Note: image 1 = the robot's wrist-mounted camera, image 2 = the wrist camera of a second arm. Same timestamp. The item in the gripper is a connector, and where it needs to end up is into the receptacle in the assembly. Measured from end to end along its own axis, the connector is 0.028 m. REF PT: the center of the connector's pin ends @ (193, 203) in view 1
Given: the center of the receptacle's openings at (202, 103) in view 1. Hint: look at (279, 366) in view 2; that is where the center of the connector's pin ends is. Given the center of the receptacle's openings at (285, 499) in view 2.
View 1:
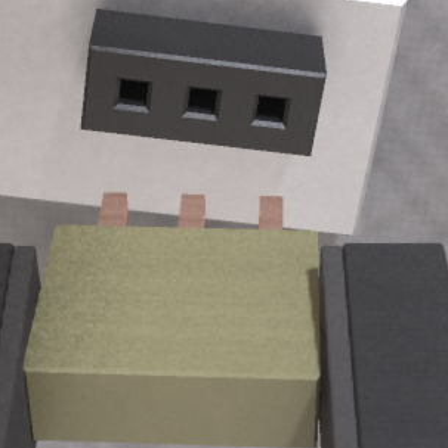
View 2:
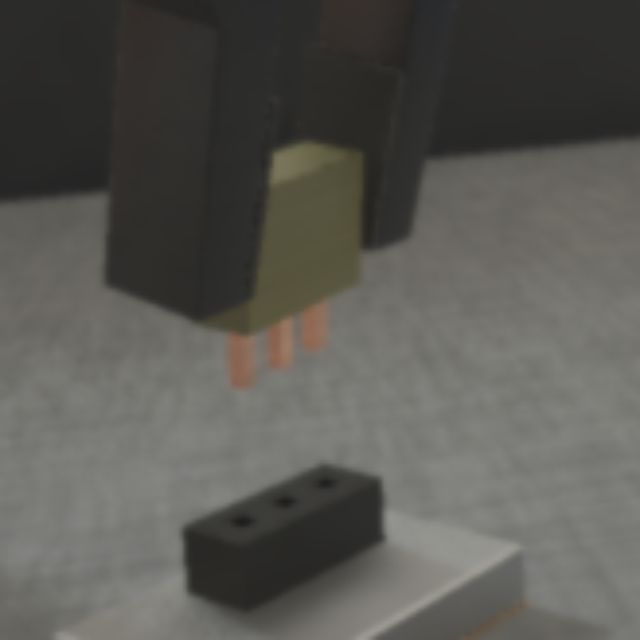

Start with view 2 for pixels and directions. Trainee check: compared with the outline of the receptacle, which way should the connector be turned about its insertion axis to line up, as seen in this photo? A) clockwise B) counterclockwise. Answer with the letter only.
A
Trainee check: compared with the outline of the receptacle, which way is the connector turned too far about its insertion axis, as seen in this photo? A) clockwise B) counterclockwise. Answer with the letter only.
B
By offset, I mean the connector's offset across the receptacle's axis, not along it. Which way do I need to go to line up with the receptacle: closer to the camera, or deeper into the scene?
Deeper into the scene.
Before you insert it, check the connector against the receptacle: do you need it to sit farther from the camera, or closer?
Farther
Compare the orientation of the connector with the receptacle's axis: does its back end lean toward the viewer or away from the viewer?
toward
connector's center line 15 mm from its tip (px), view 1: (182, 305)
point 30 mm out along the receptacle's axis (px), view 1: (195, 259)
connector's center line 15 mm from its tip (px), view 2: (279, 259)
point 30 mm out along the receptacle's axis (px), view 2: (272, 288)
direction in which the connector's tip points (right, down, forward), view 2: [-0.06, 0.95, 0.31]
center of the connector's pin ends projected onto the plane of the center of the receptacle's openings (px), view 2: (287, 501)
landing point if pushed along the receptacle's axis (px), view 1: (198, 109)
